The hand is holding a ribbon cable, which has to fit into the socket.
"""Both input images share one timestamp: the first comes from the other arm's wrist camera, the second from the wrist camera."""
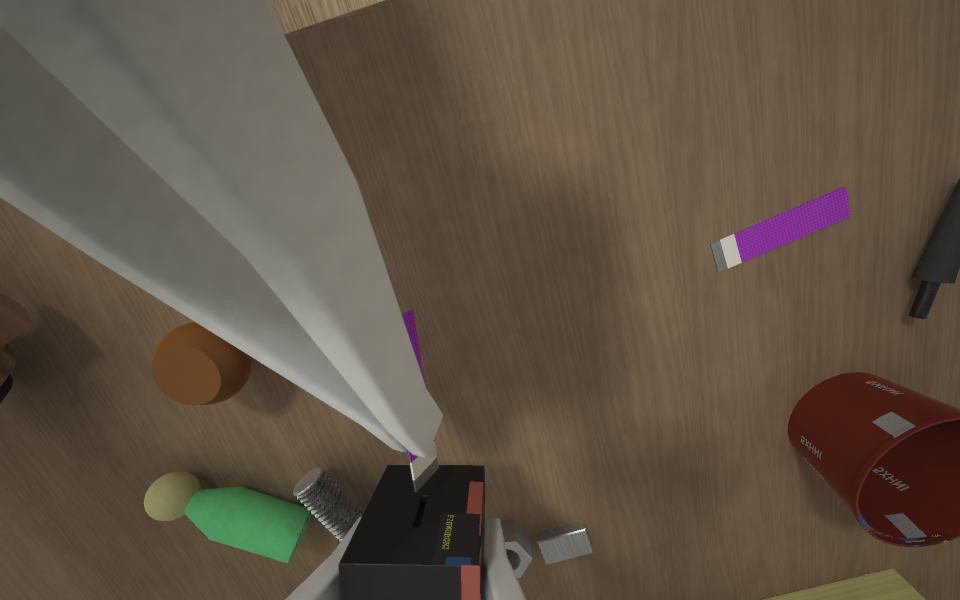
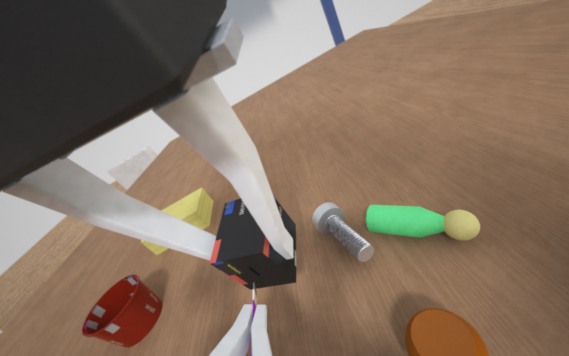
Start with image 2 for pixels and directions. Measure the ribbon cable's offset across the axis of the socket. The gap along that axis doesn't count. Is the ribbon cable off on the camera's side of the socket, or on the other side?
the other side
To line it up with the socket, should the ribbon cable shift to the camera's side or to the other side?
the camera's side
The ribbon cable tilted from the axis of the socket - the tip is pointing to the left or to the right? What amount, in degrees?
5° left
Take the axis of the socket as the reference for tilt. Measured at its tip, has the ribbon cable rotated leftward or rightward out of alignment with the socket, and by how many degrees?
Leftward, 5°
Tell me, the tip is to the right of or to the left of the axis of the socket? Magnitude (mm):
1.2 mm right
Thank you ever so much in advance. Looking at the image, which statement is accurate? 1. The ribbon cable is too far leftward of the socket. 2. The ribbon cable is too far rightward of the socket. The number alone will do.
2
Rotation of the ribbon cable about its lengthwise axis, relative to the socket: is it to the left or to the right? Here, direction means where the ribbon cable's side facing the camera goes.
right
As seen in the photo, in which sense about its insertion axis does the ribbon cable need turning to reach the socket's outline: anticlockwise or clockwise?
anticlockwise
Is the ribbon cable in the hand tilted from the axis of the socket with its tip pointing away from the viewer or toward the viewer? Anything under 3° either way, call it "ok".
away
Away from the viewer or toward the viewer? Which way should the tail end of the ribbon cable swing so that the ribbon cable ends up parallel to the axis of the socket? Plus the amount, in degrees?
5° away
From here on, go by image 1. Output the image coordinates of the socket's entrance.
(420, 510)
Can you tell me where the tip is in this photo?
(427, 479)
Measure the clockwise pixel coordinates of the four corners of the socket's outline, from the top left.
(421, 495), (427, 495), (419, 526), (412, 526)
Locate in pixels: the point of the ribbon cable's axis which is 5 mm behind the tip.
(425, 465)
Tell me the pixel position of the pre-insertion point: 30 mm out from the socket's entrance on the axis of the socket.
(416, 421)
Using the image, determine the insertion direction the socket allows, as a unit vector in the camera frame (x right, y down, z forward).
[0.02, 0.99, 0.13]
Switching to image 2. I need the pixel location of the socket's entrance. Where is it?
(254, 272)
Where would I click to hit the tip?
(255, 287)
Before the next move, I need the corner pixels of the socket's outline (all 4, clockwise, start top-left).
(247, 267), (250, 267), (261, 276), (259, 276)
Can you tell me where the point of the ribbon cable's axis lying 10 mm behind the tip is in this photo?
(254, 304)
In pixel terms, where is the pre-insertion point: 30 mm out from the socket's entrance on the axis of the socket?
(248, 325)
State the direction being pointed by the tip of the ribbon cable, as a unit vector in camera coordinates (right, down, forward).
[-0.07, -0.66, 0.75]
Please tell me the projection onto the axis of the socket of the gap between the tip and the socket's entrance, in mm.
7.7
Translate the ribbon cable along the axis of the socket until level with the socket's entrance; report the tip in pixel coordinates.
(256, 275)
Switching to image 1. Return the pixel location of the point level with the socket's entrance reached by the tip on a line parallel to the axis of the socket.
(428, 500)
